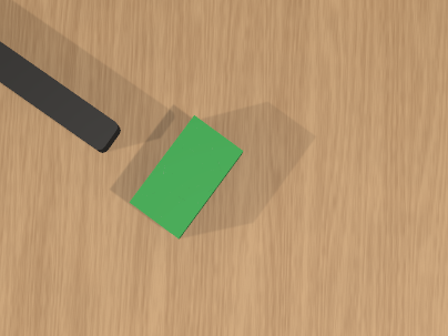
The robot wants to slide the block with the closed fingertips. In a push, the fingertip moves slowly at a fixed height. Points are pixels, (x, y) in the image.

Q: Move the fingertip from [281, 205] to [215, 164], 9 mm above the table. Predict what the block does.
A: It slides, and turns counterclockwise by about 20° (seen from above).
